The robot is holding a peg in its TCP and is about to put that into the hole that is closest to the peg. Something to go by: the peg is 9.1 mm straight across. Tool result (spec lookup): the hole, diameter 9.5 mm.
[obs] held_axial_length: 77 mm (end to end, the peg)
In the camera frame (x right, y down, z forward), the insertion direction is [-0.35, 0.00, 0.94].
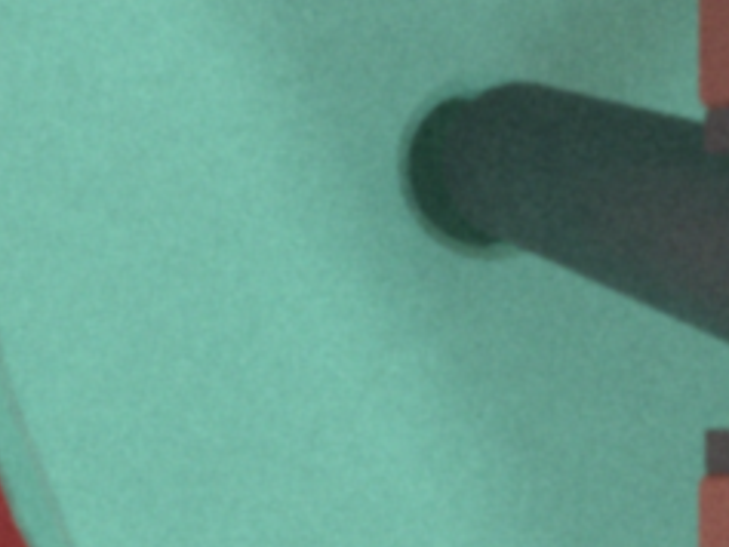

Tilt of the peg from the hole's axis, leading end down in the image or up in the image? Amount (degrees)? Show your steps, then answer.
Leading end at (517, 159)
30 mm back along its center line: (656, 207)
If it were straight, that would be at (671, 114)
The difference has a component of 92.4 px down in the image
At about 20.61 px/mm, that's 92.4 / 20.61 = 4.5 mm
Its rear end leans asin(4.5 / 30) = 9° that way, so its leading end points up in the image
Answer: up, 9 degrees

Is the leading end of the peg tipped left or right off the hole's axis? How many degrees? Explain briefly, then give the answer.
Leading end at (517, 159)
30 mm back along its center line: (656, 207)
If it were straight, that would be at (671, 114)
The difference has a component of 12.9 px left
At about 19.77 px/mm, that's 12.9 / 19.77 = 0.7 mm
Its rear end leans asin(0.7 / 30) = 1° that way, so its leading end points right
Answer: right, 1 degree

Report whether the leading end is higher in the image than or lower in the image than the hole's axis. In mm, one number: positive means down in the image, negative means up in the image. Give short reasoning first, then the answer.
Leading end at (517, 159), hole at (489, 166)
Gap along the axis ≈ 5.9 mm
Pushed straight in, it lands at (492, 166)
Its miss has a component of 0.2 px down in the image
Scale that way ≈ 16.83 px/mm
Offset = 0.2 / 16.83 = 0.0 mm
Answer: 0.0

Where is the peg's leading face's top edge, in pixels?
(519, 99)

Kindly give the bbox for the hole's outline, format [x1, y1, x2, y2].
[410, 86, 567, 246]

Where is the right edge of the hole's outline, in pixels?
(567, 168)

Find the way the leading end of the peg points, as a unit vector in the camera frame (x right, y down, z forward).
[-0.32, -0.15, 0.94]

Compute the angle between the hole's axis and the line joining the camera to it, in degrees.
14 degrees
